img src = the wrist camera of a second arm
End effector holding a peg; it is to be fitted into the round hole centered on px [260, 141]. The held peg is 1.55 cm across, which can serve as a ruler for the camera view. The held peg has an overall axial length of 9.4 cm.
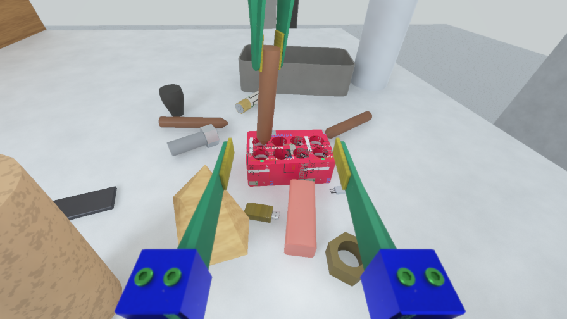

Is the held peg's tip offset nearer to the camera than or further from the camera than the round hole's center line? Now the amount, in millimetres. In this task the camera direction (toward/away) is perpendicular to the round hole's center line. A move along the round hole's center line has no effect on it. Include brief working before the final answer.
Tip at (263, 143), round hole at (260, 141)
Gap along the axis ≈ 8.0 mm
Pushed straight in, it lands at (263, 149)
Its miss has a component of 7.7 px nearer to the camera
Scale that way ≈ 0.58 px/mm
Offset = 7.7 / 0.58 = 13.3 mm
Answer: Nearer, 13.3 mm

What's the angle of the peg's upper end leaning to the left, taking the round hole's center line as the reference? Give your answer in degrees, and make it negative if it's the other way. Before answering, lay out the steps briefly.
Tip at (263, 143)
50 mm back along its center line: (266, 100)
If it were straight, that would be at (262, 100)
The difference has a component of 3.9 px to the right
At about 1.11 px/mm, that's 3.9 / 1.11 = 3.5 mm
Its upper end leans asin(3.5 / 50) = 4° that way, so its tip points to the left
Answer: -4
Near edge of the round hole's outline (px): (260, 146)
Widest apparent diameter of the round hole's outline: 16 px
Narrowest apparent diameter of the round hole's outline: 10 px
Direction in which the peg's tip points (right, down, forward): [-0.10, 0.74, 0.66]
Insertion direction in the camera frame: [-0.03, 0.74, 0.67]
